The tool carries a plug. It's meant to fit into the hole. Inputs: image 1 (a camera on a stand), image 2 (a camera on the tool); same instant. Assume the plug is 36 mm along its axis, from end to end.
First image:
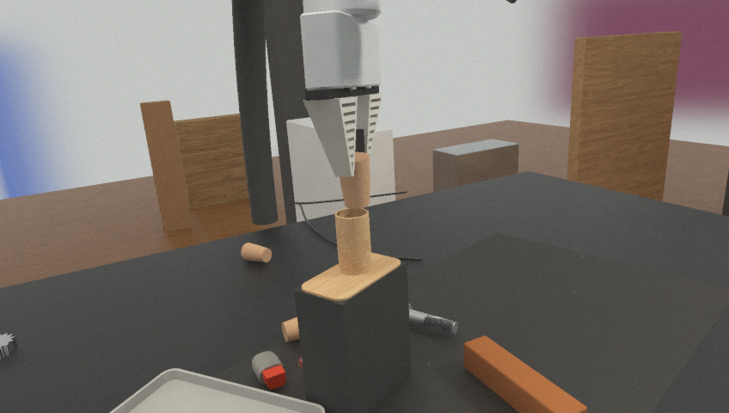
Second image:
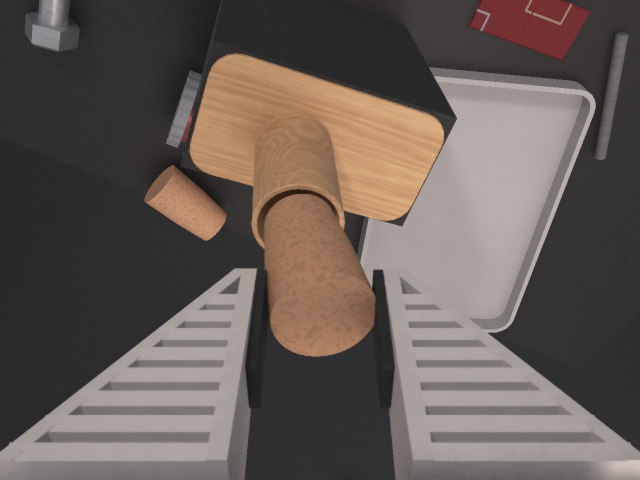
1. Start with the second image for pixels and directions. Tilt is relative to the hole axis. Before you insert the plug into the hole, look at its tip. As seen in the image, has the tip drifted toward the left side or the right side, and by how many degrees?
The left side, 6 degrees

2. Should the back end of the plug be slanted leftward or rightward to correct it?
It should be slanted leftward.

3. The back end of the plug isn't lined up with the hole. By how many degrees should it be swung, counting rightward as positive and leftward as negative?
-6°

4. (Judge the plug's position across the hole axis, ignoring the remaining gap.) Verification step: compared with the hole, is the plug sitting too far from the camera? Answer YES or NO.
NO

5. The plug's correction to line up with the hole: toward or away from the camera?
Away
